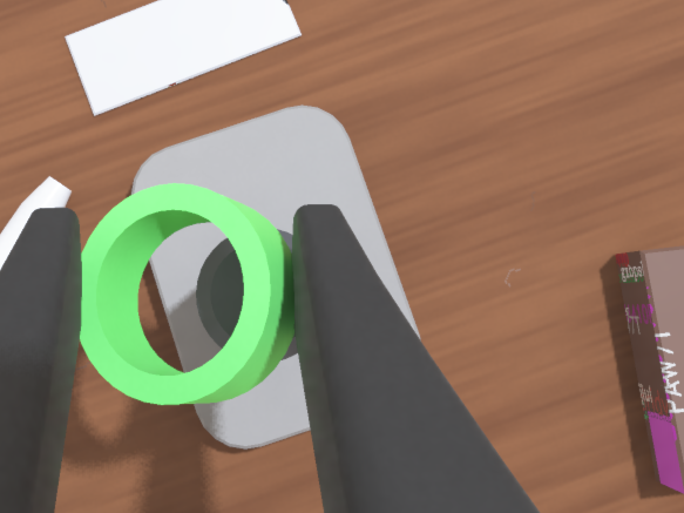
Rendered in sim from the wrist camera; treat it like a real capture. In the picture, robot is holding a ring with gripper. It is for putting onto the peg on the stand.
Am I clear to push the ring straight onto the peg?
Not yet. Swing the ring's upper end 21° to the right and 4° toward the bottom of the picture, pivoting on its leading end. Shift the ring 7.0 mm to the right and 0.5 mm toward the top of the picture. Then guide it straight on.
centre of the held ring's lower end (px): [205, 298]
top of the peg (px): [262, 294]
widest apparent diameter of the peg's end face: 106 px
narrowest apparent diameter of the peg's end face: 104 px
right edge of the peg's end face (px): [314, 294]
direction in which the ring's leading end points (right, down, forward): [0.39, 0.24, 0.89]
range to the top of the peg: 13.5 cm
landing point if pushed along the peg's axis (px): [208, 298]
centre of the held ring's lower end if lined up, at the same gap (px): [262, 293]
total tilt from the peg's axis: 21°
